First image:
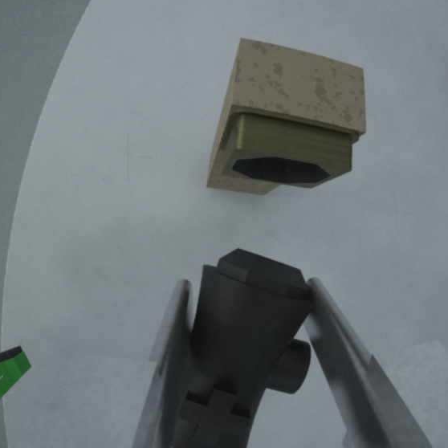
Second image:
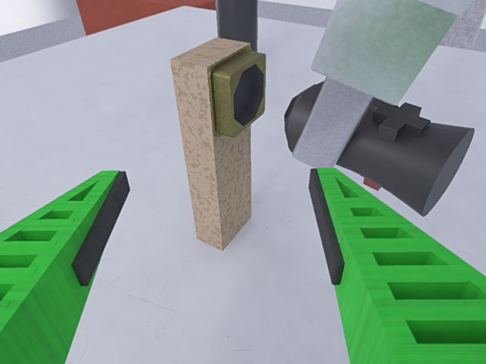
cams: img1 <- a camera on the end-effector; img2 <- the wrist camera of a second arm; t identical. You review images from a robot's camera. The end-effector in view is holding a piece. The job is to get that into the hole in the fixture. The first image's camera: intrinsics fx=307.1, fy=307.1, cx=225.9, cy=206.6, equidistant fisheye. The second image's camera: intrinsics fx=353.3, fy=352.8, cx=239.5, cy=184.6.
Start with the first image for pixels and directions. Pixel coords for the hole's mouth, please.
(280, 172)

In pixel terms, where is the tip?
(267, 258)

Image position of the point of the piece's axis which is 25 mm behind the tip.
(240, 332)

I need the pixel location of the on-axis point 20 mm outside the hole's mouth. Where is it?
(274, 236)

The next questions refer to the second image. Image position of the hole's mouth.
(249, 96)

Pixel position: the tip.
(297, 112)

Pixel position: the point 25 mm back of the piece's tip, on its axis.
(342, 131)

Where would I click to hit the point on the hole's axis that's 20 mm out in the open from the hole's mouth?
(284, 104)

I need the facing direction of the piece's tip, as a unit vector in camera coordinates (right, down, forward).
[-0.71, -0.44, 0.56]

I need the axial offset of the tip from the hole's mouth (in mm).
27.1

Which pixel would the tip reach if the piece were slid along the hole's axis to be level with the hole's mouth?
(249, 100)

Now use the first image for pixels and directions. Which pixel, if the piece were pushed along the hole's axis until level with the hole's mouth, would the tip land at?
(276, 173)

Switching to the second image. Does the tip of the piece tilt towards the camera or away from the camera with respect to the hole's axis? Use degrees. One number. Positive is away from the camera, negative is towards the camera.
11.2

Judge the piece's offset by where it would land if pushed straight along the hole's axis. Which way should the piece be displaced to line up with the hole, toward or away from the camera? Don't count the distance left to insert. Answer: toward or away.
toward

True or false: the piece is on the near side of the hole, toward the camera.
False

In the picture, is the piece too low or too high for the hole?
It's too low in the picture.

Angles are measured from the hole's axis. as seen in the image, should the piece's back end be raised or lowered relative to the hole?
it should be raised.

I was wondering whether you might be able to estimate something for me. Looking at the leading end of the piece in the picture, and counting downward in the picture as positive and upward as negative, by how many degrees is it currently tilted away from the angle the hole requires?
-6.5°

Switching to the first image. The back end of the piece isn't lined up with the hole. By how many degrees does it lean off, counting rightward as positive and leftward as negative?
-12.6°

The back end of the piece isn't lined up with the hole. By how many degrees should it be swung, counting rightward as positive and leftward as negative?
+12.6°
